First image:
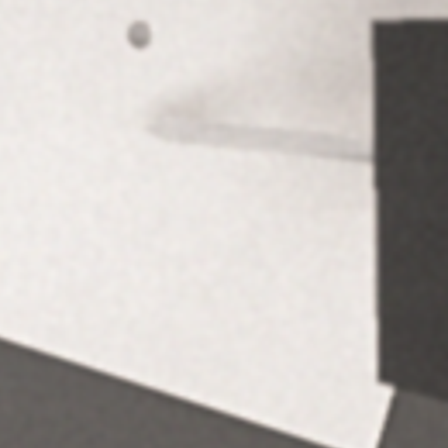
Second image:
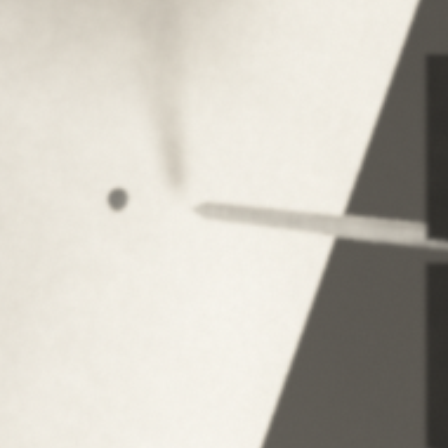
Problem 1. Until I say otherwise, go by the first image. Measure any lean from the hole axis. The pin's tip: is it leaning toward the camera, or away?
toward
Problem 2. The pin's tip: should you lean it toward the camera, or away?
away
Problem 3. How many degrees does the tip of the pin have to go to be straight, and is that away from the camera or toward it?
4°, away from the camera
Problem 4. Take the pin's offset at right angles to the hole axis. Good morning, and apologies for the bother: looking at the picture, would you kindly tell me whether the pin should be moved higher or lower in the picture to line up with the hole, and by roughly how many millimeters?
Higher, by 7.1 mm
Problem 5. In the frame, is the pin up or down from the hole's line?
It's down from the line in the frame.
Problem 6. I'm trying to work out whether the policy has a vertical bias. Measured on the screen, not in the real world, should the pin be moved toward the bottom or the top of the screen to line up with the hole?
Top
